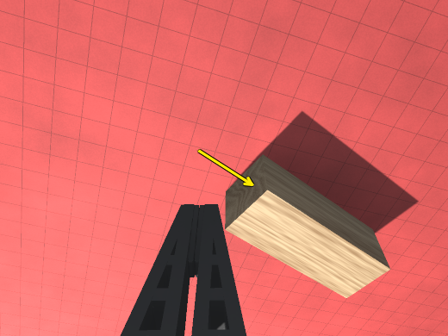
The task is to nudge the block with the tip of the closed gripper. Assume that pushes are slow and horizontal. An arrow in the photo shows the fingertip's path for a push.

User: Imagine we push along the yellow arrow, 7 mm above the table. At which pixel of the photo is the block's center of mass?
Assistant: (306, 229)

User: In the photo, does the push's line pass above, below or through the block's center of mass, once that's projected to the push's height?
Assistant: Through it

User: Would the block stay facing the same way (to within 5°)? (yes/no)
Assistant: yes
